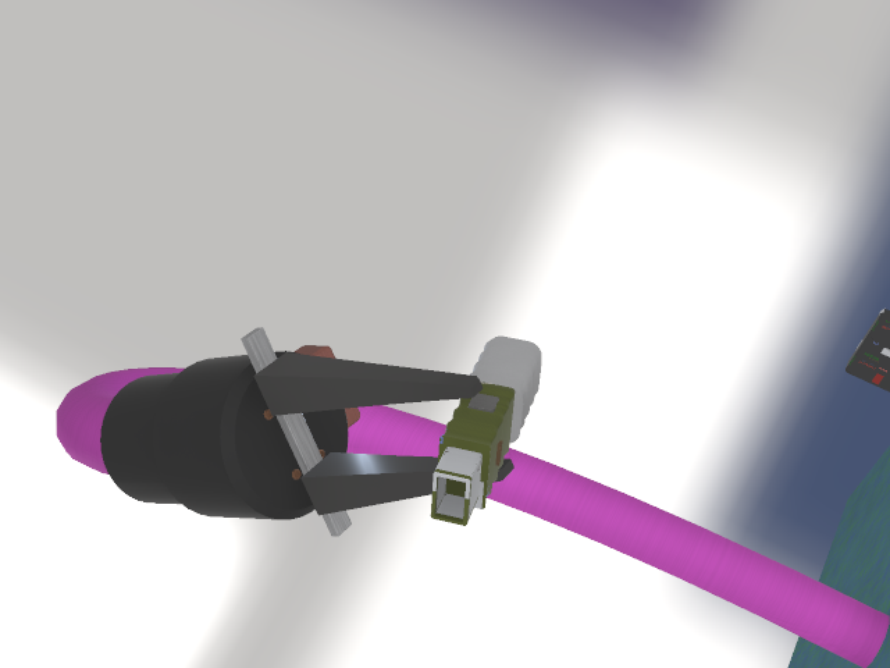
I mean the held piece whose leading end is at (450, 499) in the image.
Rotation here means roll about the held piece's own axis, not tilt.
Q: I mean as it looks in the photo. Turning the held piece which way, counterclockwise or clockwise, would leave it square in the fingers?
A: Counterclockwise
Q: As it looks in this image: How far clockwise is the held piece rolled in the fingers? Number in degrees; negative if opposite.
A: 26
